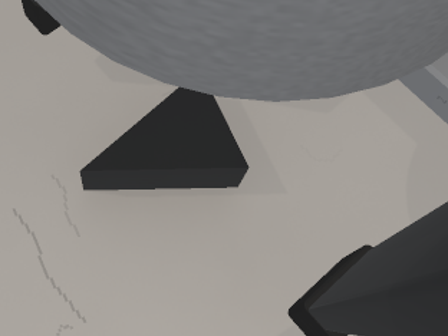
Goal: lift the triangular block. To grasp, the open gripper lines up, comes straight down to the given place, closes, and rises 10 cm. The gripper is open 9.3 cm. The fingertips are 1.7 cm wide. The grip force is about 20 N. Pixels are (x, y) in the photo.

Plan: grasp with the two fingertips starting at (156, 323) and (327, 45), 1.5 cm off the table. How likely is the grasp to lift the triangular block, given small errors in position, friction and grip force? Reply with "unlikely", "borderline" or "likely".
borderline
